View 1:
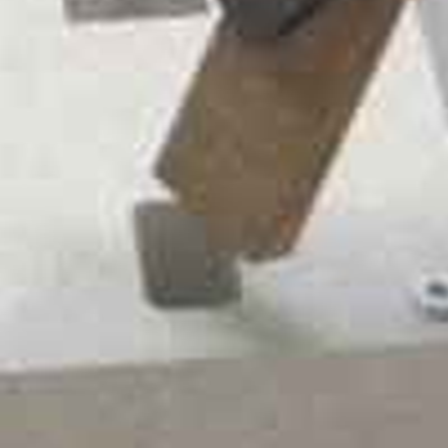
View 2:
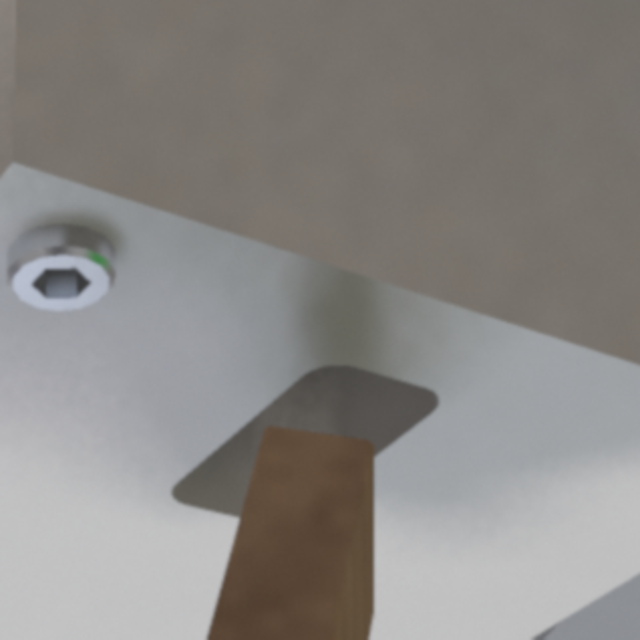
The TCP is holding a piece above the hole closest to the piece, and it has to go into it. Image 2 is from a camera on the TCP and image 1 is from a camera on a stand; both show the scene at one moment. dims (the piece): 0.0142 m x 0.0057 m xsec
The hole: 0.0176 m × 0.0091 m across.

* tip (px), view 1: (220, 215)
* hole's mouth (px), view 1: (186, 253)
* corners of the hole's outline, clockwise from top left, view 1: (127, 201), (223, 195), (247, 305), (148, 312)
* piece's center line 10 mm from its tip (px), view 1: (259, 127)
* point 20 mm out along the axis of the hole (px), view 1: (186, 71)
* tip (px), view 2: (321, 521)
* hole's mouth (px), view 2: (301, 449)
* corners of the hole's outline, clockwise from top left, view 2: (158, 498), (323, 357), (454, 396), (282, 528)
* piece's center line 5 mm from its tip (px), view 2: (303, 599)
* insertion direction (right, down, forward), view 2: [-0.07, -0.73, 0.68]
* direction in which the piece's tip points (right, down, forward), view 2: [0.23, -0.57, 0.79]
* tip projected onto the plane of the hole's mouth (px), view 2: (308, 403)
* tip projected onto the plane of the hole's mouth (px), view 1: (219, 279)
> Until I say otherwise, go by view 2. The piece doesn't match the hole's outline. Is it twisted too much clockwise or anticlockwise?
anticlockwise
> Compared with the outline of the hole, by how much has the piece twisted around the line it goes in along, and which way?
Anticlockwise, 37°.
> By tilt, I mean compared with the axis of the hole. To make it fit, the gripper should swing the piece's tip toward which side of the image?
Left
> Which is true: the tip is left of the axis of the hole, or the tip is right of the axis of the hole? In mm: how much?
right, 0.7 mm
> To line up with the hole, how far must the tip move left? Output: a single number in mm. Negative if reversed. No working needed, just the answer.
0.7
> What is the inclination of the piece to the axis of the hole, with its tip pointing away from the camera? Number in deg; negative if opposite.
13
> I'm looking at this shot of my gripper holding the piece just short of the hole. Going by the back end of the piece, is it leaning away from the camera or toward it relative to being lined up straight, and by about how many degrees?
Toward the camera, 13°
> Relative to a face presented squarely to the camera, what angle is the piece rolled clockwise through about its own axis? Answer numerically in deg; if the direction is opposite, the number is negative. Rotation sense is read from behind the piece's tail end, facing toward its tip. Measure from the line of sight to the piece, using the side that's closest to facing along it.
-9
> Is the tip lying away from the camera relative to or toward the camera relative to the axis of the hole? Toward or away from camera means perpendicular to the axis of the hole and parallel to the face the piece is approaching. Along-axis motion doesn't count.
toward
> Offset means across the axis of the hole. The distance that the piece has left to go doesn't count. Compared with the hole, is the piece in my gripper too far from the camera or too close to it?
It's too close to the camera.
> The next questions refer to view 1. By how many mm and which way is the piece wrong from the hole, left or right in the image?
3.1 mm right
